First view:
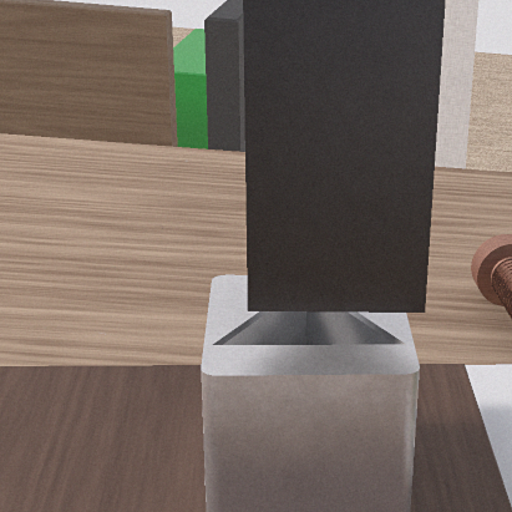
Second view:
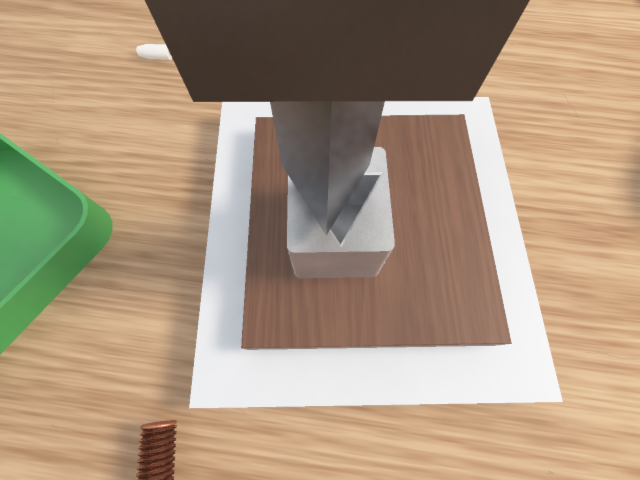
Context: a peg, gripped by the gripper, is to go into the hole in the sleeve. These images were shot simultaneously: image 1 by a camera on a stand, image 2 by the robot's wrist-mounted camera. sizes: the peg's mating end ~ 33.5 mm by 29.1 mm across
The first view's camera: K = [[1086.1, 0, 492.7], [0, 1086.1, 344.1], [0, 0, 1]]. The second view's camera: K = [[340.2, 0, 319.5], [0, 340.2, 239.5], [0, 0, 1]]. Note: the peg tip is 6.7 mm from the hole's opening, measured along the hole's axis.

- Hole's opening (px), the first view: (309, 320)
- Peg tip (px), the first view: (335, 291)
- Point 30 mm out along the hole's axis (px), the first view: (311, 177)
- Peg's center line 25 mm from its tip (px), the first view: (338, 170)
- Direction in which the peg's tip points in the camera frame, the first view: [-0.09, 0.89, 0.44]
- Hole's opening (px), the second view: (338, 196)
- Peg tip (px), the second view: (325, 187)
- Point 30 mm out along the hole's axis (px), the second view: (343, 150)
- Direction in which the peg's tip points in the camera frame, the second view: [0.00, 0.35, 0.94]
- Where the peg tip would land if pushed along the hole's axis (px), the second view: (325, 195)
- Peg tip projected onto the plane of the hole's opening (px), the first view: (335, 321)
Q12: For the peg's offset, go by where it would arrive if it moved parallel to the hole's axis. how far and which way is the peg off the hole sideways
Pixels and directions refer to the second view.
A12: 5.1 mm left
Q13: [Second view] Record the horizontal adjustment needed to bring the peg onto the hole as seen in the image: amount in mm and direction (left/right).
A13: 5.1 mm right
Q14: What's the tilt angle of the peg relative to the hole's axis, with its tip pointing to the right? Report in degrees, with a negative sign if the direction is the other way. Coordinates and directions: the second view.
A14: 0
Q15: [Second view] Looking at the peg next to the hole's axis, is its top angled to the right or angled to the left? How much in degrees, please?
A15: 0°
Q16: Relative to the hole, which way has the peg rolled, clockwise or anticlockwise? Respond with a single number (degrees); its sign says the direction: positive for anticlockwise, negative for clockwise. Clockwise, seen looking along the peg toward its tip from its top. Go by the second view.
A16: -1
